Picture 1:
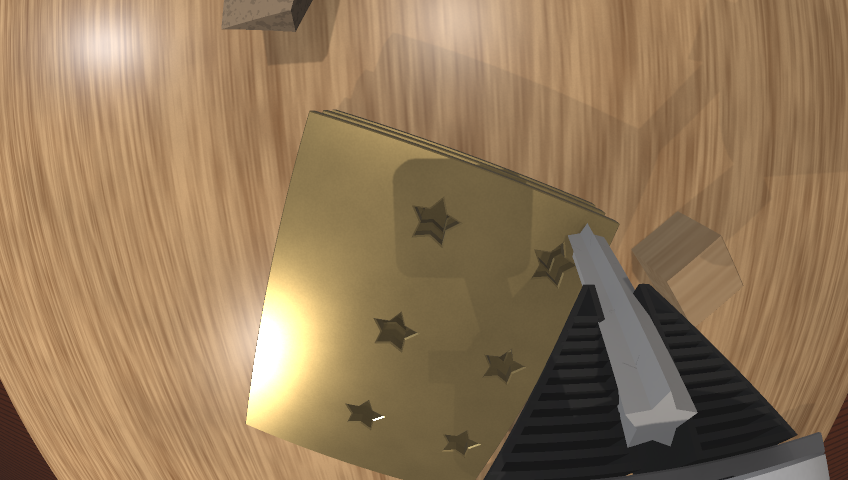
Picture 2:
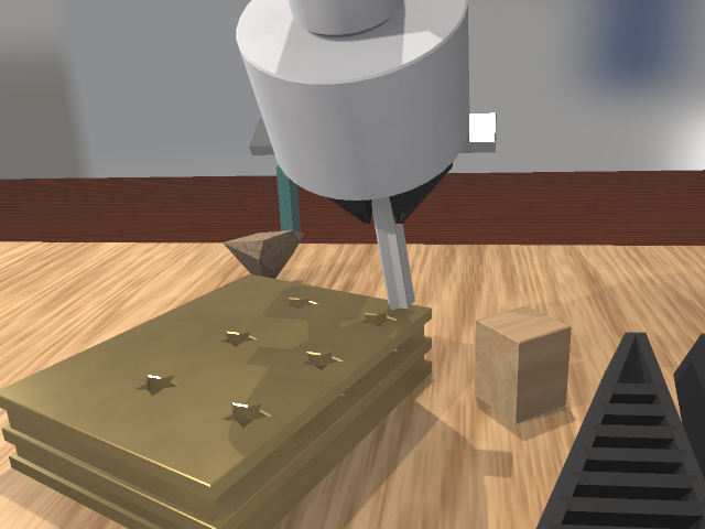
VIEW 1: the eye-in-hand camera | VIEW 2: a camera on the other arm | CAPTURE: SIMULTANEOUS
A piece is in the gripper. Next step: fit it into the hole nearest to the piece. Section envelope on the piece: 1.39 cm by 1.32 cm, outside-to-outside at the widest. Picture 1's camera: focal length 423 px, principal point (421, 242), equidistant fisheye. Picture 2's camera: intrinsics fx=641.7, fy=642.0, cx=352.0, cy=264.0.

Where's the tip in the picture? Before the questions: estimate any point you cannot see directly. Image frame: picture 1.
(585, 242)

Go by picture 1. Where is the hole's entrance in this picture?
(553, 265)

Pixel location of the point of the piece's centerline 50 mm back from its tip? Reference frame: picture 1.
(613, 305)

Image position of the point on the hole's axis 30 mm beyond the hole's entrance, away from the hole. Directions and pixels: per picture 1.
(573, 299)

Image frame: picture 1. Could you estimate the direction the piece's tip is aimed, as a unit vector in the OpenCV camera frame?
[0.21, -0.33, 0.92]

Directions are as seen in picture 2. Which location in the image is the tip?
(401, 304)

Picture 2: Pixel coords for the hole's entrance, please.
(377, 318)

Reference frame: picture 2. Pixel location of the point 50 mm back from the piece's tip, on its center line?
(385, 209)

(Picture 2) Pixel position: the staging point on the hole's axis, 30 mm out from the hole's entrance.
(375, 261)

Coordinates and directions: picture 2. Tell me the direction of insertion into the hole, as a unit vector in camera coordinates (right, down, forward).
[0.04, 0.95, 0.32]

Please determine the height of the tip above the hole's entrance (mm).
3.5 mm

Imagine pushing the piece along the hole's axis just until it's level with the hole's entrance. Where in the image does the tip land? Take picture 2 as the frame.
(401, 311)

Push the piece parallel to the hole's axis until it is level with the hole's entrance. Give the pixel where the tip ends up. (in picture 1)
(582, 239)

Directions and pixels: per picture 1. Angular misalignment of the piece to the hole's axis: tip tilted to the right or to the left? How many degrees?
Right, 7.4°

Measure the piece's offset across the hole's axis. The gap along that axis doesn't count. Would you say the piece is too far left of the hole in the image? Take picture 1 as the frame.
No

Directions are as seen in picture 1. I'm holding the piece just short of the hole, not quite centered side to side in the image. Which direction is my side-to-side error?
Rightward.

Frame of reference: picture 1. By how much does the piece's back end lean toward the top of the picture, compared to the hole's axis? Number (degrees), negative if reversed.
-1.5

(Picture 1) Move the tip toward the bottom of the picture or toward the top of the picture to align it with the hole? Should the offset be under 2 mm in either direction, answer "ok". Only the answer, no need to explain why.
Down

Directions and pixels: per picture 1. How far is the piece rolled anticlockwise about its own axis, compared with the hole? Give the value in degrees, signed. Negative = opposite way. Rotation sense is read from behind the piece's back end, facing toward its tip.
19.9

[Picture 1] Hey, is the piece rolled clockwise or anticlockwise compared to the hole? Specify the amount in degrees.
Anticlockwise, 19.9°
